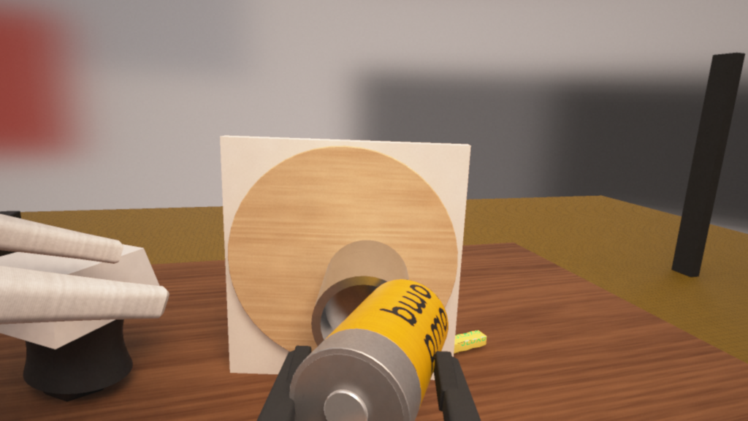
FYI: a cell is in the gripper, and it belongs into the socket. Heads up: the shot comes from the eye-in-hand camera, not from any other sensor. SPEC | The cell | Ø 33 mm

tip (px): (405, 320)
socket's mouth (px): (363, 325)
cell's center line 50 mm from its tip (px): (361, 388)
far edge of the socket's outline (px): (364, 363)
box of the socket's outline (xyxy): [320, 284, 406, 363]
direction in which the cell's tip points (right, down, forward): [0.31, -0.13, 0.94]
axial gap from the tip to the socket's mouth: 7.2 mm
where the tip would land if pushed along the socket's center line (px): (404, 312)
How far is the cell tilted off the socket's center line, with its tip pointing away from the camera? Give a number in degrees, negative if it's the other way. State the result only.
+5
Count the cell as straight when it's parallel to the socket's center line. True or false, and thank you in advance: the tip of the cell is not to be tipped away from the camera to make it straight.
True
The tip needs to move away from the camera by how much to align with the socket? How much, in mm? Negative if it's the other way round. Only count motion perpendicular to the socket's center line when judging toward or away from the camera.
+5.3
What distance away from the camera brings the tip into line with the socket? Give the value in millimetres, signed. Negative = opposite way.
+5.3
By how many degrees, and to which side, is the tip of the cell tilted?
17° to the right
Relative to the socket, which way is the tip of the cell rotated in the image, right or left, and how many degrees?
Right, 17 degrees
